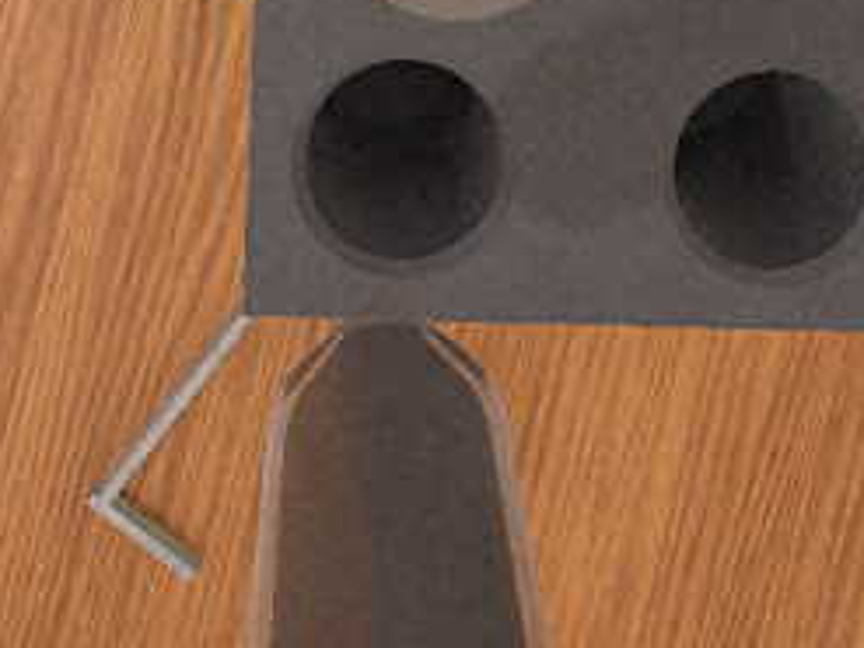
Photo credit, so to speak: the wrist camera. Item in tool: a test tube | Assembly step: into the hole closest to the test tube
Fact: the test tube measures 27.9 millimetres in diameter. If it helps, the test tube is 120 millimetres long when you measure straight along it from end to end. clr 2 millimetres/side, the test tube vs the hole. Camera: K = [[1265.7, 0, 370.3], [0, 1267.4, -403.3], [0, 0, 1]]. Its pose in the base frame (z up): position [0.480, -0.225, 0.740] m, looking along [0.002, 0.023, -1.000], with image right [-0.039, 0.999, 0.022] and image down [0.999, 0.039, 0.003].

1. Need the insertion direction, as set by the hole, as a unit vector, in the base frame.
[0.00, 0.00, -1.00]

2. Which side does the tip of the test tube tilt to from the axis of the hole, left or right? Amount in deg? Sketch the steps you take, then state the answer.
Tip at (381, 318)
50 mm back along its center line: (396, 621)
If it were straight, that would be at (397, 619)
The difference has a component of 0.5 px left
At about 10.53 px/mm, that's 0.5 / 10.53 = 0.0 mm
Its rear end leans asin(0.0 / 50) = 0° that way
Answer: 0°

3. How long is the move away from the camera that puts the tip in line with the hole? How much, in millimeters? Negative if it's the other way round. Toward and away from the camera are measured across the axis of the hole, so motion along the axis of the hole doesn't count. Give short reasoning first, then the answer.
Tip at (381, 318), hole at (404, 165)
Gap along the axis ≈ 28.6 mm
Pushed straight in, it lands at (375, 214)
Its miss has a component of 46.6 px away from the camera
Scale that way ≈ 6.36 px/mm
Offset = 46.6 / 6.36 = 7.3 mm
Answer: -7.3

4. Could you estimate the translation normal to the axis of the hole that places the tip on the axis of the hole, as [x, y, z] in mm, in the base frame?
[-7.9, 4.3, 0.0]

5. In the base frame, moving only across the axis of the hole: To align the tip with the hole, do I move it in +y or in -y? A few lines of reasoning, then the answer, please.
Move right ≈ 5.2 mm, along [-0.12, 0.99, 0.00]
Move away from the camera ≈ -7.3 mm, along [0.99, 0.12, 0.00]
y: 5.2 × 0.99 + -7.3 × 0.12 = 4.3 mm
Answer: +y

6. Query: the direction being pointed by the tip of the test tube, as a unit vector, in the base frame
[0.00, 0.00, -1.00]

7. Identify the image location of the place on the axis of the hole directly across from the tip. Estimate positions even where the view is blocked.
(414, 260)
